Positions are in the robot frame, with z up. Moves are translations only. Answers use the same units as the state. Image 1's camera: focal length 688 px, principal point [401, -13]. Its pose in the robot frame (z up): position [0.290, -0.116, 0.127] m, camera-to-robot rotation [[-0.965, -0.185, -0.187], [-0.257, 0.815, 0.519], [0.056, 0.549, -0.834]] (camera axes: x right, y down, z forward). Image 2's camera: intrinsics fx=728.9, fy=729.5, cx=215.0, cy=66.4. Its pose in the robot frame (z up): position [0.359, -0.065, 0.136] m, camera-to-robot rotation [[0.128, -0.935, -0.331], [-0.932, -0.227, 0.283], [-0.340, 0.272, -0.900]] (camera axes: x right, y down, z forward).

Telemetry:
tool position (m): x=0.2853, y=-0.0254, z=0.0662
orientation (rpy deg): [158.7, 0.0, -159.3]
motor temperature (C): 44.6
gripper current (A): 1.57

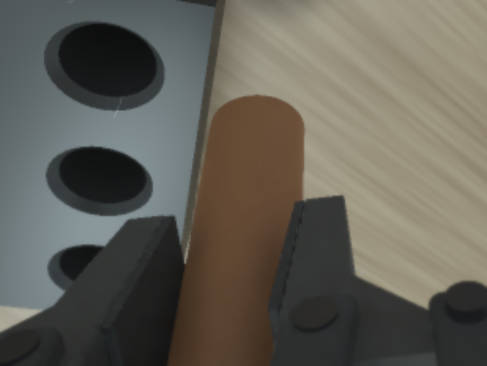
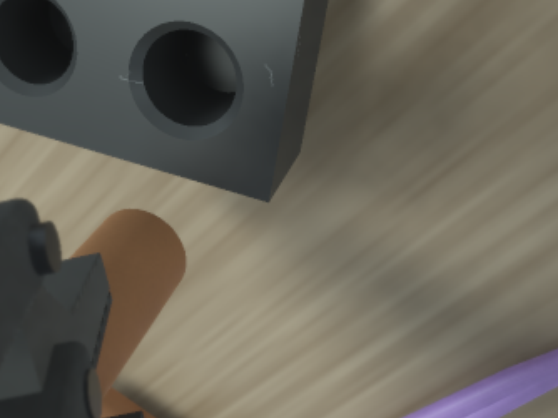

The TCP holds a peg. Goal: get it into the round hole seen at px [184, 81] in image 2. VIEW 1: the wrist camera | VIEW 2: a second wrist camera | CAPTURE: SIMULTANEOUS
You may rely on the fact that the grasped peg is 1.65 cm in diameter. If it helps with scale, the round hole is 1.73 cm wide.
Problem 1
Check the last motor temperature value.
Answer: 44.6 C

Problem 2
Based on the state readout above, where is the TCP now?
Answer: x=0.2853, y=-0.0254, z=0.0662

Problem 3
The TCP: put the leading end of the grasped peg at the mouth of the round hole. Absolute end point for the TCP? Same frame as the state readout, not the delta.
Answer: x=0.3138, y=-0.0262, z=0.0594
